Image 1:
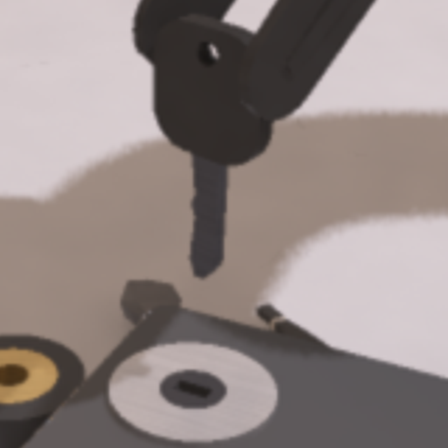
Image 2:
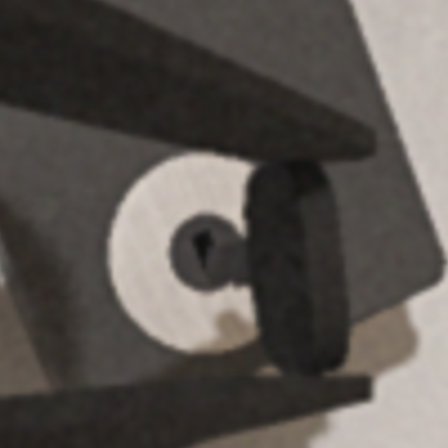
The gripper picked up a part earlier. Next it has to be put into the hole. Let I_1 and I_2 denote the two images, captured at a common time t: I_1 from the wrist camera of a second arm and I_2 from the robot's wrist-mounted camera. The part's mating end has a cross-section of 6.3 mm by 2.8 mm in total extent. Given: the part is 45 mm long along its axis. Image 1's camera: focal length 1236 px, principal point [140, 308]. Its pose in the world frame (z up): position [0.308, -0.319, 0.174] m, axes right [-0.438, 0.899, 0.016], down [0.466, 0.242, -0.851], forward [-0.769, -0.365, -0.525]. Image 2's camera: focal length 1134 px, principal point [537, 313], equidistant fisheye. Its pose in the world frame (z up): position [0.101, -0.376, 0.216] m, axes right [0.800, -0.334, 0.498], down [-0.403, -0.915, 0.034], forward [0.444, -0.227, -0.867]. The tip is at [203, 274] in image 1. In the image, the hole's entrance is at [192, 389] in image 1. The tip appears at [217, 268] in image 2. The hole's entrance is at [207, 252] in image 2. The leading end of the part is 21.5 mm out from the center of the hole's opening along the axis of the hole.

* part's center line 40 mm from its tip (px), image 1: [213, 55]
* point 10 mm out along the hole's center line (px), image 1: [195, 343]
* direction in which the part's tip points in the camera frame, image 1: [-0.02, 0.85, 0.52]
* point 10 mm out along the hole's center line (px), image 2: [222, 251]
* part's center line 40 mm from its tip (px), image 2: [309, 267]
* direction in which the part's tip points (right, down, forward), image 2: [-0.50, -0.03, 0.87]
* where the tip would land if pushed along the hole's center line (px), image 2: [184, 269]
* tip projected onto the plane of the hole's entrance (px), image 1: [198, 375]
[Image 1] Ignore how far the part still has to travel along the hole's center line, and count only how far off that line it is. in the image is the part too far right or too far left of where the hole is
too far right
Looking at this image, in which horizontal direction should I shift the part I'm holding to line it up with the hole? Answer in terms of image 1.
To the left.
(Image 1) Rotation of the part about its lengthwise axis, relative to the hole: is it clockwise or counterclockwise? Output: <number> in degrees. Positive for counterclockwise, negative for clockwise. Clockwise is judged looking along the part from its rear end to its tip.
-15.8
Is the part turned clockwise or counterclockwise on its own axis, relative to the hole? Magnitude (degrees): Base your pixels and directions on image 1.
clockwise, 15.8 degrees
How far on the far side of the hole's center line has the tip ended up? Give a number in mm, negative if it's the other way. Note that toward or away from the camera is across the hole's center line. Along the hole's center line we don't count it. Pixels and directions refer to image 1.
+4.3
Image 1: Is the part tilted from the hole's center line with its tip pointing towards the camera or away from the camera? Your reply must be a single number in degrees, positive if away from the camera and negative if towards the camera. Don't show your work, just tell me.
0.0
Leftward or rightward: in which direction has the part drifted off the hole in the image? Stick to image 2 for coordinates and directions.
Leftward
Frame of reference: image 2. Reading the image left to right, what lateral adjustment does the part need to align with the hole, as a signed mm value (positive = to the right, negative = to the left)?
+3.7 mm
